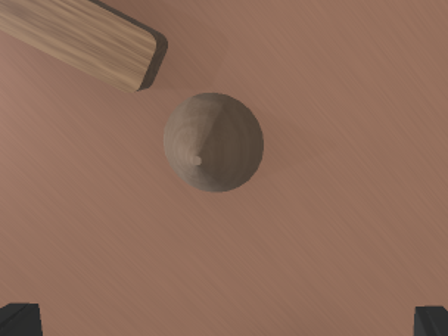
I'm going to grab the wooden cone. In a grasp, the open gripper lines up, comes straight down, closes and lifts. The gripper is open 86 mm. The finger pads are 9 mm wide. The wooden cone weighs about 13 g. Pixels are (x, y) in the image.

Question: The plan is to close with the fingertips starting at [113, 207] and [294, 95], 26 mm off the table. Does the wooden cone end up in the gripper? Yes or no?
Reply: Yes
